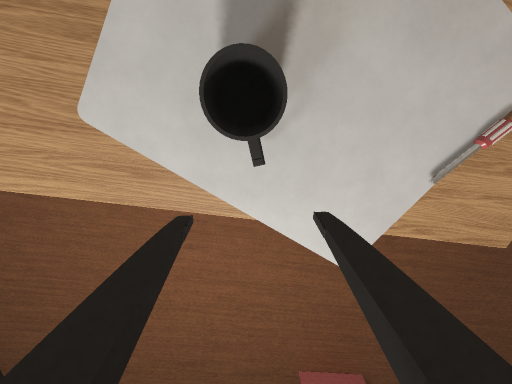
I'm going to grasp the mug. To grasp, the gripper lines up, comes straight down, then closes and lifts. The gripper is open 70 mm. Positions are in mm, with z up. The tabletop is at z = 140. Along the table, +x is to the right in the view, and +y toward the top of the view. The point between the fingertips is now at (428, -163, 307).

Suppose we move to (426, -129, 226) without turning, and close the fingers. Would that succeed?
No
